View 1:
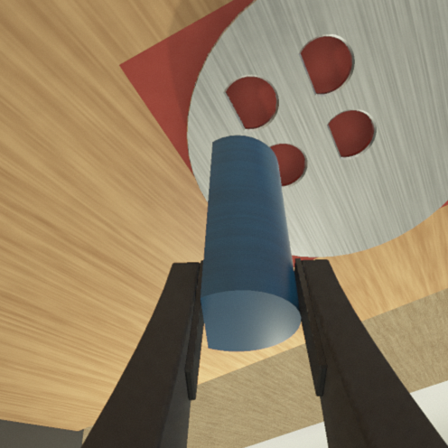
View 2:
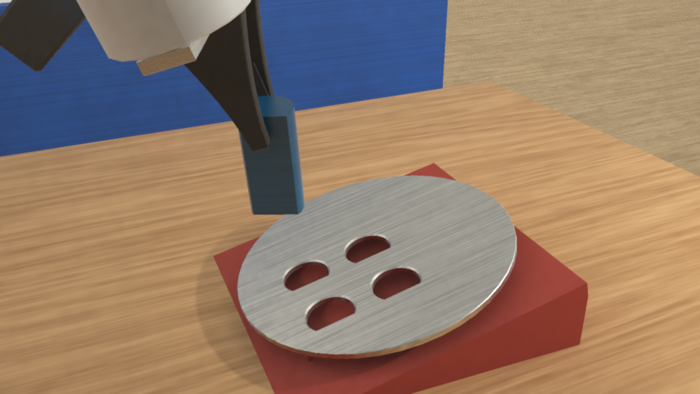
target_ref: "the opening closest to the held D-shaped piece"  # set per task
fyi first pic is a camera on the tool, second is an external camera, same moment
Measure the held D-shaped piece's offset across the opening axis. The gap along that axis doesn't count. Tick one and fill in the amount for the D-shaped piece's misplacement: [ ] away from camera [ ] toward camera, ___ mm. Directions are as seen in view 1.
Toward camera, 7.0 mm

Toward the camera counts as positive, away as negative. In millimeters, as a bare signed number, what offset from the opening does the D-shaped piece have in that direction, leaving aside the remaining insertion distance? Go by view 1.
7.0

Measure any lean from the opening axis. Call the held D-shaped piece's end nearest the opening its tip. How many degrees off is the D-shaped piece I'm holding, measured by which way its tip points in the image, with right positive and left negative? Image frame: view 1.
3.8°

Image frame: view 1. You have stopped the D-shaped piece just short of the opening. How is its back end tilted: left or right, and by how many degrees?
Left, 3.8°

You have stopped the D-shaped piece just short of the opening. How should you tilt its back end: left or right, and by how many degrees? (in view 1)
Right, 3.8°

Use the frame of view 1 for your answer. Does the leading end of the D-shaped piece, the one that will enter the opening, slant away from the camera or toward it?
toward

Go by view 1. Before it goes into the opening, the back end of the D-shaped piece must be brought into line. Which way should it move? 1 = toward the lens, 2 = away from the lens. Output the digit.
1

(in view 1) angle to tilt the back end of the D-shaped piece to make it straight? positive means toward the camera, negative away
+9.6°

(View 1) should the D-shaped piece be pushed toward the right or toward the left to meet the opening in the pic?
toward the right

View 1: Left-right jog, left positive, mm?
-9.2 mm

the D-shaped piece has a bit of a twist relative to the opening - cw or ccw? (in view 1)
cw

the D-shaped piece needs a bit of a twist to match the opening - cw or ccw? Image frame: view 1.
ccw
